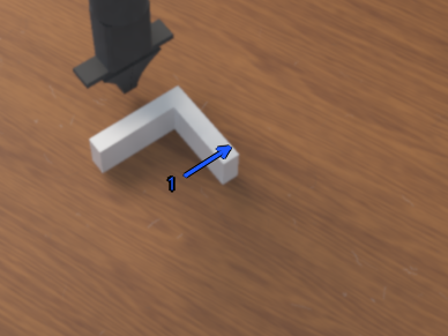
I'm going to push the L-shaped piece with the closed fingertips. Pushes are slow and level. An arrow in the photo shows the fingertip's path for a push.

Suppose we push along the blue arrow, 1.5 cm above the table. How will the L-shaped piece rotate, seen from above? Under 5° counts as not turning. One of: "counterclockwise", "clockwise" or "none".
counterclockwise
